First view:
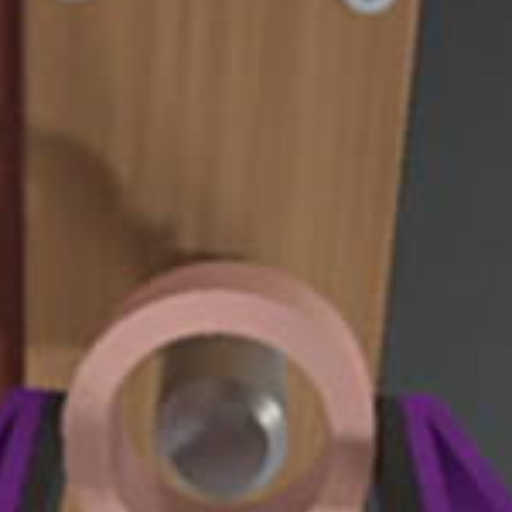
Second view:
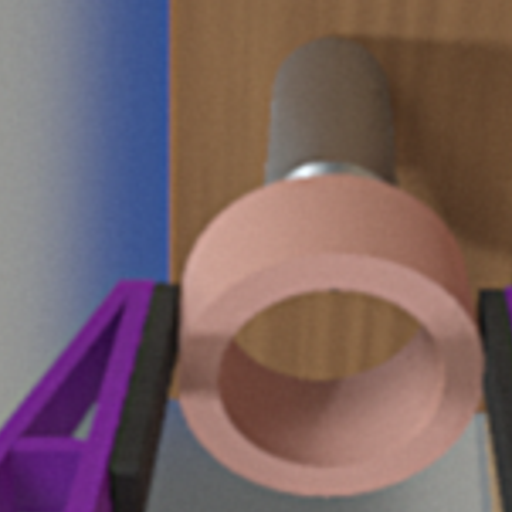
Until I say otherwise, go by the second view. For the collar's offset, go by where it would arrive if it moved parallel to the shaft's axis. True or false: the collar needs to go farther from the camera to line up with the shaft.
False
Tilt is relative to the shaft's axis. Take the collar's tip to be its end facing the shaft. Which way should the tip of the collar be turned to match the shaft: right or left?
Right
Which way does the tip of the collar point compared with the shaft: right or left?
Left
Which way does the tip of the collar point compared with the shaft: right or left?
Left
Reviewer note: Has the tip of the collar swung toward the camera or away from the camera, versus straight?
The tip has swung 8° toward the camera.
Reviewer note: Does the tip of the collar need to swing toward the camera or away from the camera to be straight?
The tip needs to swing 8° away from the camera.
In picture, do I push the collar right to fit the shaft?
Yes
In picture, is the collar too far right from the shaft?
No
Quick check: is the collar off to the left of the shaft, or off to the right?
It's off to the left.
